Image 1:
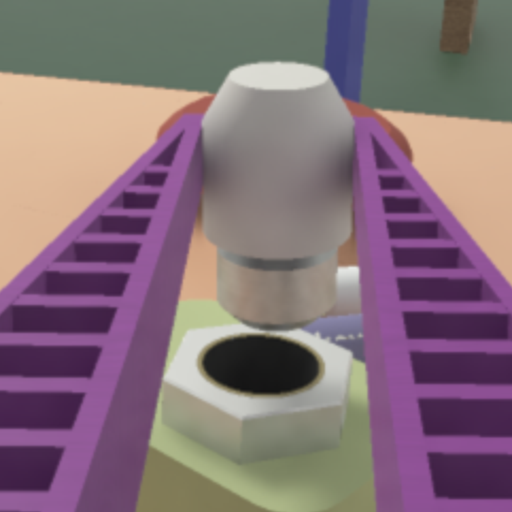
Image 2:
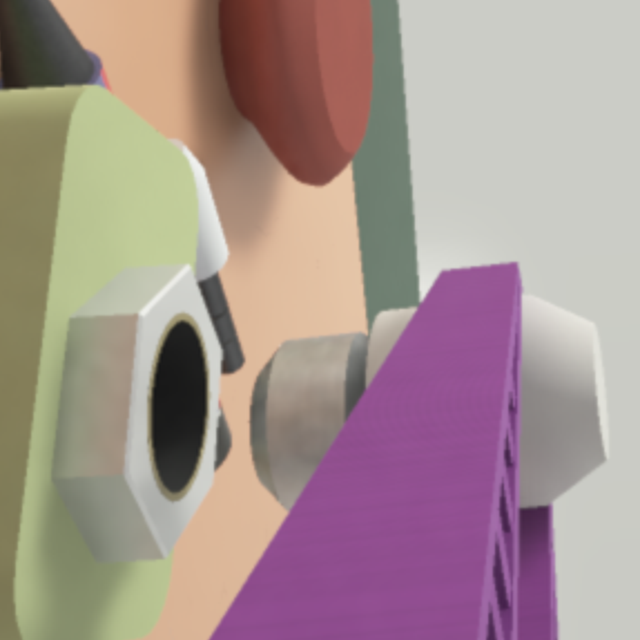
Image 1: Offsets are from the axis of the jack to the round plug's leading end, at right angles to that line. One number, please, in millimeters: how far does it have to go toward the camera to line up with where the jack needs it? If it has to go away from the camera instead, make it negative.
-3 mm
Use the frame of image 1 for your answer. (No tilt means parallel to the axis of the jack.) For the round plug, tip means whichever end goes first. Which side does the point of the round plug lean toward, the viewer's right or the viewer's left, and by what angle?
The viewer's right, 3°
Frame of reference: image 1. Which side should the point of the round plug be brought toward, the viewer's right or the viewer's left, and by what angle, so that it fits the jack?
The viewer's left, 3°
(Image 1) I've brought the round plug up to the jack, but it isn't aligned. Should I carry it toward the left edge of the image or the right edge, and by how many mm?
The left edge, 2 mm
